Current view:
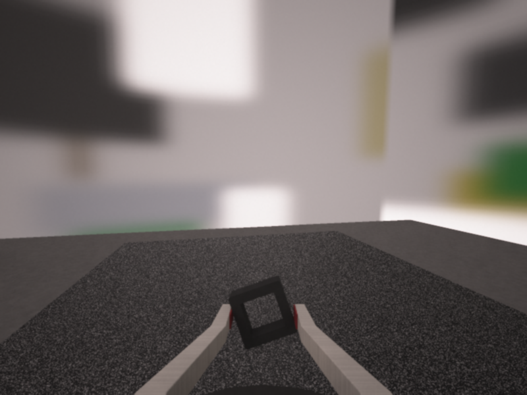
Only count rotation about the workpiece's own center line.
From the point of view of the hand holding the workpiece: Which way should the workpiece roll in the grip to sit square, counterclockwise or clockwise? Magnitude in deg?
clockwise, 19°

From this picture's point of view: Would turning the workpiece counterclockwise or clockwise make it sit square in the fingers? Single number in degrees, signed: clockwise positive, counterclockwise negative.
19
